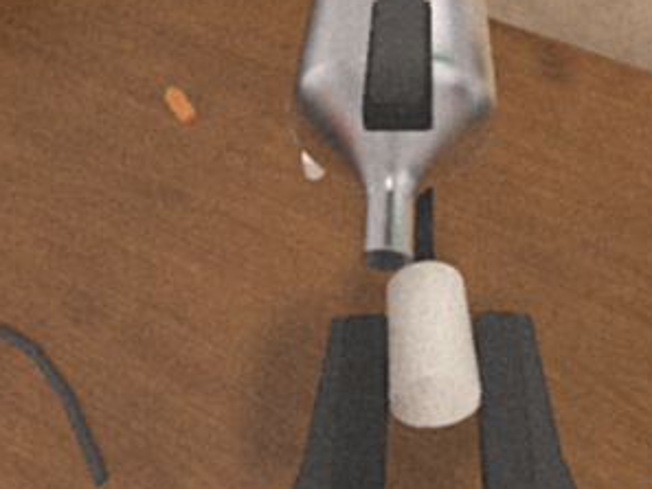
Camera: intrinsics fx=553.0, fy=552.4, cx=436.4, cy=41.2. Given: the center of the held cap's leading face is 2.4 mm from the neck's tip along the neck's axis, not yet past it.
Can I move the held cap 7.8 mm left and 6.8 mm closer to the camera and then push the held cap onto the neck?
Not yet. Tilt the held cap's back end 4° left and 16° farther from the camera, pivoting on its leading end. Then make that move, and guide it straight on.
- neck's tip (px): [386, 260]
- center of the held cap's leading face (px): [425, 286]
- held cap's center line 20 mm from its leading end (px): [435, 389]
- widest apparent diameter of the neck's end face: 55 px
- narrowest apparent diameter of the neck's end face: 24 px
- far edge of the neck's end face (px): [386, 271]
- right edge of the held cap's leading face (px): [462, 284]
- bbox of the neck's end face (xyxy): [359, 247, 413, 271]
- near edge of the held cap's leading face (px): [425, 260]
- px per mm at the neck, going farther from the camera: 2.3
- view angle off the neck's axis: 66°
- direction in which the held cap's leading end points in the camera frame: [-0.10, -0.48, 0.87]
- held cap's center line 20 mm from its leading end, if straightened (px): [425, 402]
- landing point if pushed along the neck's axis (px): [425, 275]
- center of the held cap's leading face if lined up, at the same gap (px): [386, 272]
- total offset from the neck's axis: 10.3 mm
